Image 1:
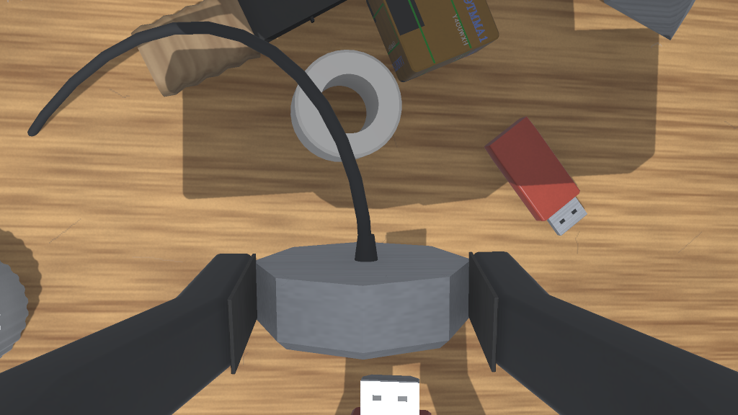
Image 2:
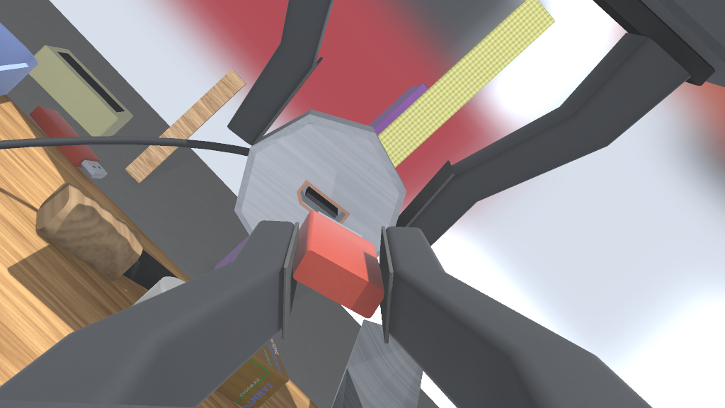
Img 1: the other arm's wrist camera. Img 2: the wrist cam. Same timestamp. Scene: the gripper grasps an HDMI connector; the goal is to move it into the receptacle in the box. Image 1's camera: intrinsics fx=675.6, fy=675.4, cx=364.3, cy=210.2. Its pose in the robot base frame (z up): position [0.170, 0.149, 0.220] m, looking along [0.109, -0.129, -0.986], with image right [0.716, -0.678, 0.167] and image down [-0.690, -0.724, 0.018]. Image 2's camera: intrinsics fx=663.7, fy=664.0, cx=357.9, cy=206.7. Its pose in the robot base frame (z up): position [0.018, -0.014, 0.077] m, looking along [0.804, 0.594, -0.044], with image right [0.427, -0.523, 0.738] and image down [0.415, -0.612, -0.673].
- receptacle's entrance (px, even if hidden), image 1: x=366, y=325
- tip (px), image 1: x=390, y=377
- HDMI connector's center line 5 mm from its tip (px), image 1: x=390, y=397
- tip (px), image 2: x=336, y=229
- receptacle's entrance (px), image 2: x=321, y=206
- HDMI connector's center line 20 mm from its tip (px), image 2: x=337, y=250
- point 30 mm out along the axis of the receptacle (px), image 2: x=317, y=235
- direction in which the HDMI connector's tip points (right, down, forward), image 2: [-0.05, -0.22, 0.97]
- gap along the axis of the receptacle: 13.2 mm
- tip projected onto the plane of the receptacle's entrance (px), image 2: x=336, y=217
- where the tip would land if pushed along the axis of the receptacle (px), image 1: x=390, y=325
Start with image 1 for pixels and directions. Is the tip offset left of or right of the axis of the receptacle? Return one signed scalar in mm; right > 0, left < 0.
+5.7
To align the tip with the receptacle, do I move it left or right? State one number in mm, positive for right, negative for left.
-5.7
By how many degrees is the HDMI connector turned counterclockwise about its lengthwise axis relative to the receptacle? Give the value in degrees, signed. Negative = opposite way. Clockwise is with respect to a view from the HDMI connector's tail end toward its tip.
+8
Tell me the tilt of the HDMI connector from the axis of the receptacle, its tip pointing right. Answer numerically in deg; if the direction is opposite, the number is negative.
0
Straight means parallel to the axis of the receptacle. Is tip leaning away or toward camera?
away
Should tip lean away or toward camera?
toward
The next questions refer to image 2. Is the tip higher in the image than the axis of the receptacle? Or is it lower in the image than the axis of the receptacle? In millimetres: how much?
3.5 mm lower
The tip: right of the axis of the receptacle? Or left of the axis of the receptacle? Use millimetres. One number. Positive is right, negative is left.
+4.5
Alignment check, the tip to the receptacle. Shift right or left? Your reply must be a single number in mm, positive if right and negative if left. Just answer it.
-4.5
